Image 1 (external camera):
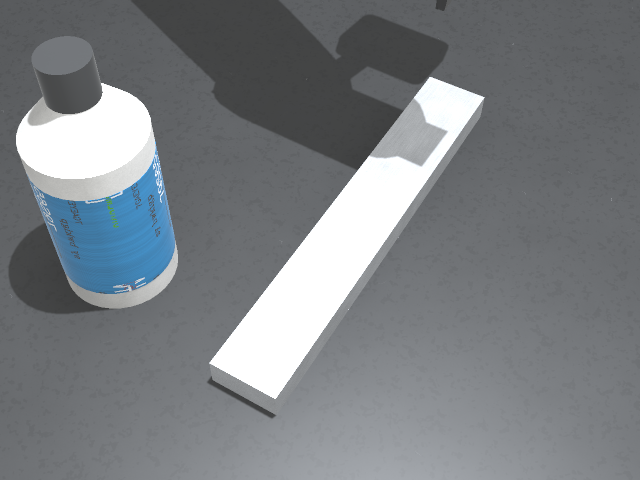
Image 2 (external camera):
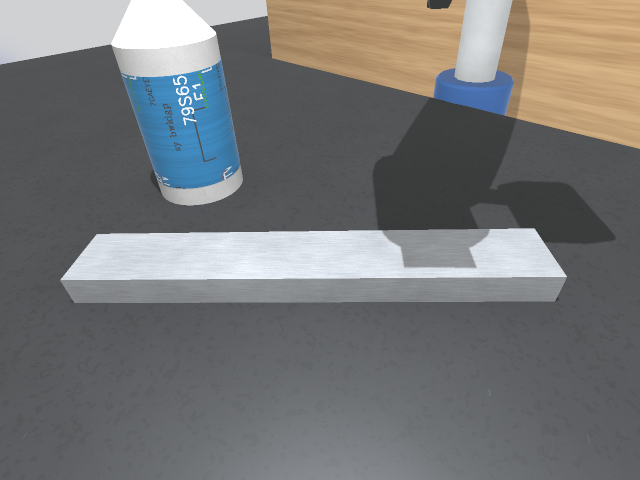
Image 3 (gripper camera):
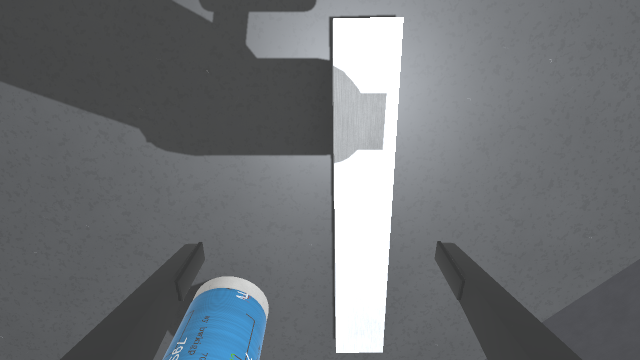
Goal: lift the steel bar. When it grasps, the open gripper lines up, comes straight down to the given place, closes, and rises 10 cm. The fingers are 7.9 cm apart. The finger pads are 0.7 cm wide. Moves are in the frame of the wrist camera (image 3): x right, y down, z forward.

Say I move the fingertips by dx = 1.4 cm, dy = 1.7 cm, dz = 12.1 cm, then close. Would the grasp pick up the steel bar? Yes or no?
No

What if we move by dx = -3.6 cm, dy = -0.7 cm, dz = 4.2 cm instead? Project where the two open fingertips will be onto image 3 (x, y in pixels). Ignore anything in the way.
(159, 216) and (327, 216)

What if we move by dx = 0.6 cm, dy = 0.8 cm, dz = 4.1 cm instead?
(249, 249) and (417, 248)

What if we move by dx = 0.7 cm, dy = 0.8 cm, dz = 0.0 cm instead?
(224, 273) and (456, 272)

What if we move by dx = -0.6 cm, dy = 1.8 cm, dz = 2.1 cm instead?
(207, 284) and (402, 284)
